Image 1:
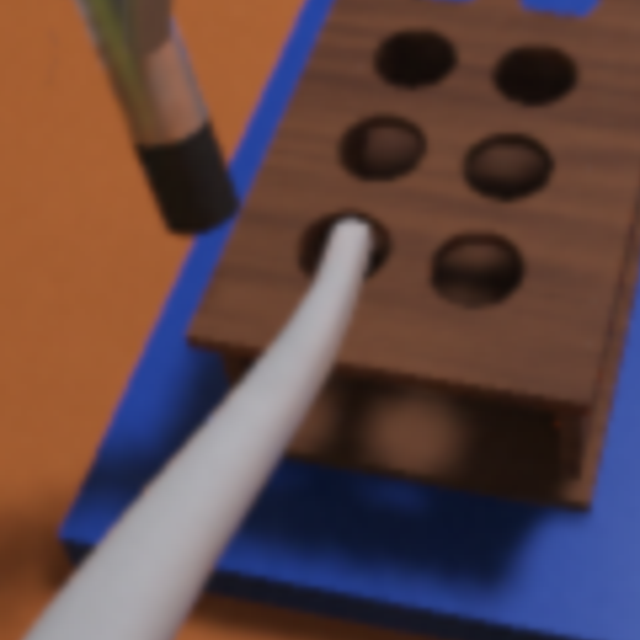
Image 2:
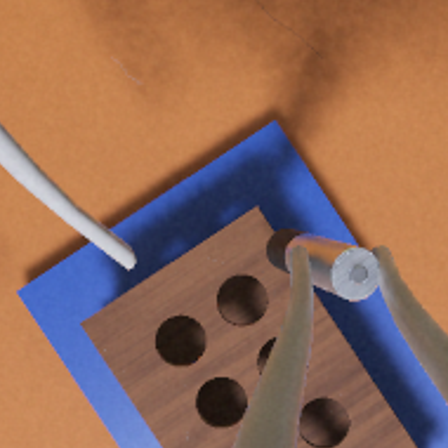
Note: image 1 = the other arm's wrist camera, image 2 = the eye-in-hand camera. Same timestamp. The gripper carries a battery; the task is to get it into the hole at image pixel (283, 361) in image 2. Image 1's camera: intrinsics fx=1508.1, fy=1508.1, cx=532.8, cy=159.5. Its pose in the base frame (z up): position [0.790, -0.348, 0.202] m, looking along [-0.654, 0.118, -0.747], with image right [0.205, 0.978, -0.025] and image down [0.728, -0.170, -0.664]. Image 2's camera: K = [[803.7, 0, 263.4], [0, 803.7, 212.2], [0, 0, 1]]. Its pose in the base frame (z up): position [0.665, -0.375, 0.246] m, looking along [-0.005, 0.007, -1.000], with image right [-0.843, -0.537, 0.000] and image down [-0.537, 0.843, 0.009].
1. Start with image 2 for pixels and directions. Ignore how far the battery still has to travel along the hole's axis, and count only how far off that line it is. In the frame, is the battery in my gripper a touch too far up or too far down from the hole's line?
up
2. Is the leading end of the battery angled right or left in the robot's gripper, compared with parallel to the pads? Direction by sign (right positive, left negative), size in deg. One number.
-17
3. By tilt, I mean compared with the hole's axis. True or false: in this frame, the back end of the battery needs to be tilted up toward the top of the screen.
True
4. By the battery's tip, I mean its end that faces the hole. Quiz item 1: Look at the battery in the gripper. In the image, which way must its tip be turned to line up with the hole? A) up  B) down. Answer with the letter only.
B
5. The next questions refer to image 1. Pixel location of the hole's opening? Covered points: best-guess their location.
(381, 148)
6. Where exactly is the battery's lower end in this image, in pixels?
(202, 214)
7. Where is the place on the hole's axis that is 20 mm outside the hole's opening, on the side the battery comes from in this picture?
(366, 50)
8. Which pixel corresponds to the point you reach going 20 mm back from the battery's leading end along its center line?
(155, 89)
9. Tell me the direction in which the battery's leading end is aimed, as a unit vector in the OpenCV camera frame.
[0.18, 0.82, 0.55]
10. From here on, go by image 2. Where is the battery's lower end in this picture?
(286, 249)
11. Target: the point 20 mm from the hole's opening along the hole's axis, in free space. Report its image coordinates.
(285, 378)
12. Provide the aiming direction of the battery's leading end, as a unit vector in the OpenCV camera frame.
[-0.29, -0.07, 0.96]
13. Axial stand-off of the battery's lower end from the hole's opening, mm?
9.8 mm
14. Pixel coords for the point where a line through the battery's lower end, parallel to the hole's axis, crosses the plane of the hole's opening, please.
(285, 247)
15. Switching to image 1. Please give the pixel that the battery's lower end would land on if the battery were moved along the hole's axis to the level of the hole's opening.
(216, 259)
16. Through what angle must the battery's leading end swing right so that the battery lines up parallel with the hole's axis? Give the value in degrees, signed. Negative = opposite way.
-5
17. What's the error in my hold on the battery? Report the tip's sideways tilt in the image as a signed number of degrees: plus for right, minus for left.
5°
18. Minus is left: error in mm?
-26.1 mm
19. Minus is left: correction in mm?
26.1 mm
